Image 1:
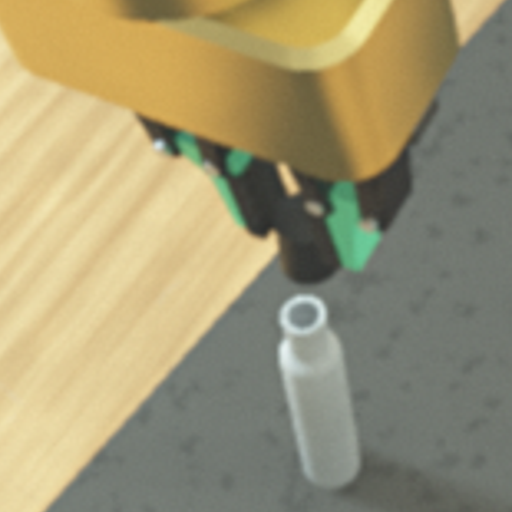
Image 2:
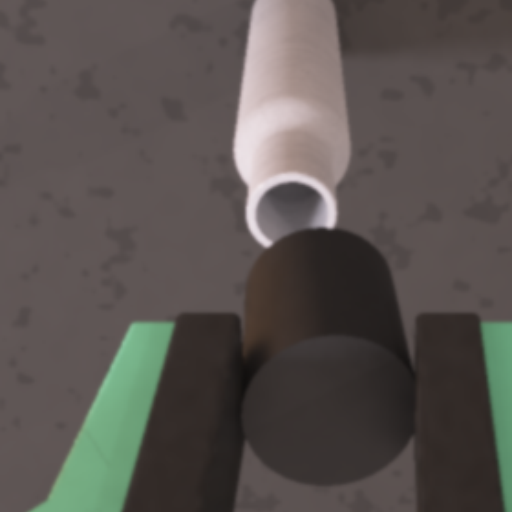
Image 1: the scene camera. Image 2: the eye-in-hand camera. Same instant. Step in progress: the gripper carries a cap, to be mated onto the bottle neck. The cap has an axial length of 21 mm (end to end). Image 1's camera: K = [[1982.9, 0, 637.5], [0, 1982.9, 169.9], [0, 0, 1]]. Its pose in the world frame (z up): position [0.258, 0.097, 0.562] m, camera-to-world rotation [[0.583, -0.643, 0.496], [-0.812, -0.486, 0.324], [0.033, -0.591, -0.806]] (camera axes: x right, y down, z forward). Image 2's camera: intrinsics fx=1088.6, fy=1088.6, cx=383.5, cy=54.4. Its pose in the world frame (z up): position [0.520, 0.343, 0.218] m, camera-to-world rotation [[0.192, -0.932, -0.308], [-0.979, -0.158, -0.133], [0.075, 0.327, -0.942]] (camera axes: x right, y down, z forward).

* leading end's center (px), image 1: (310, 260)
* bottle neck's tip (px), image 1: (303, 314)
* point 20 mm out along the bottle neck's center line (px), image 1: (295, 275)
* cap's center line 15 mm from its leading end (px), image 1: (306, 229)
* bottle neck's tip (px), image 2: (292, 214)
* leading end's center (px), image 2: (319, 292)
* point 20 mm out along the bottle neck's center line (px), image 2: (291, 295)
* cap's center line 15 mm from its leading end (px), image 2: (327, 372)
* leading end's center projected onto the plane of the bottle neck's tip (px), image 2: (316, 192)
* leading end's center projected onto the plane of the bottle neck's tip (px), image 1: (319, 310)

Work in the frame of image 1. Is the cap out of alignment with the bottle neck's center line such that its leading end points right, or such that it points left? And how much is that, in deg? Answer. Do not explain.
2° left

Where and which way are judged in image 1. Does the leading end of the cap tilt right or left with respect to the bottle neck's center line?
left

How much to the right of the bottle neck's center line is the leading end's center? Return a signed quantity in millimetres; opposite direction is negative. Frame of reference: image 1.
5

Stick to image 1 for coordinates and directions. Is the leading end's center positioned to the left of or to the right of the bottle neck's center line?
right
